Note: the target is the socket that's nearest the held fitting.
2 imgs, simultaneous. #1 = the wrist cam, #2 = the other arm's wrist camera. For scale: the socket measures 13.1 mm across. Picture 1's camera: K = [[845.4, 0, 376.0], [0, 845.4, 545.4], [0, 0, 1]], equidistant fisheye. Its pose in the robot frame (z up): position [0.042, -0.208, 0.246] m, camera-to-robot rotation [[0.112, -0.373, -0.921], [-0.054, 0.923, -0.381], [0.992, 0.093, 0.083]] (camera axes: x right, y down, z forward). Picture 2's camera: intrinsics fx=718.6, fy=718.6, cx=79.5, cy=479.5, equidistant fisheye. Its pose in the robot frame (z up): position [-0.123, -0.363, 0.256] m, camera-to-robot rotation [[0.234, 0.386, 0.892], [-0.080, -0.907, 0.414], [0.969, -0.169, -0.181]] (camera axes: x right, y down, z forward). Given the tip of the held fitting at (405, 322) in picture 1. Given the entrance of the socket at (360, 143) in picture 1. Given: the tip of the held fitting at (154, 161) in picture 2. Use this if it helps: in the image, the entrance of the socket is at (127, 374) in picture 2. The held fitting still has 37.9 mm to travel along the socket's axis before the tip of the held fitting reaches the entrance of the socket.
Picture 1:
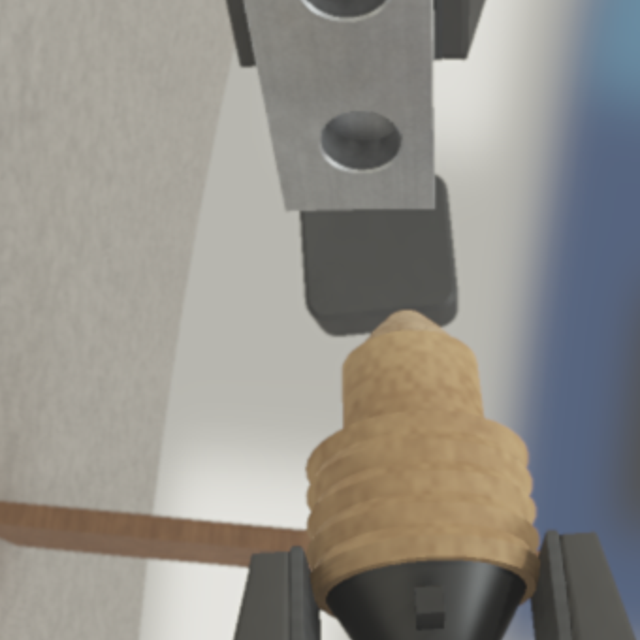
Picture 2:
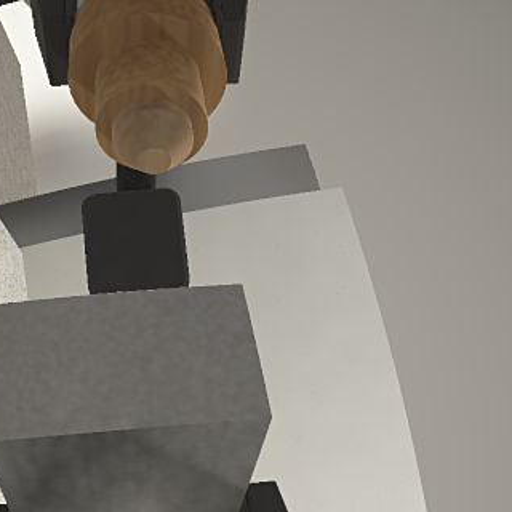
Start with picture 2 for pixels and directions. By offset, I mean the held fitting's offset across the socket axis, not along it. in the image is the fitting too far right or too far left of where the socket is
too far right

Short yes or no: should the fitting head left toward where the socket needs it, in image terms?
Yes

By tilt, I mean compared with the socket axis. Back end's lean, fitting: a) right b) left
a
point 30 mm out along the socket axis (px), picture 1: (350, 278)
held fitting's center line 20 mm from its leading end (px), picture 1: (415, 449)
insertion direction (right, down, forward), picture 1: [0.04, -0.92, 0.38]
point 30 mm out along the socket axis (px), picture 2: (106, 200)
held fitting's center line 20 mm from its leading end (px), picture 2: (148, 88)
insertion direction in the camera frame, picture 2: [0.06, 0.91, -0.41]
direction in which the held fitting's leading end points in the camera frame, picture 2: [-0.02, 0.91, -0.41]
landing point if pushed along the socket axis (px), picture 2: (192, 368)
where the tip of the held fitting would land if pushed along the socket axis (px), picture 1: (409, 142)

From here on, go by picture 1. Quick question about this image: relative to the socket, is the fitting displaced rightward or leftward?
It's displaced rightward.

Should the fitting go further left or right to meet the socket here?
left
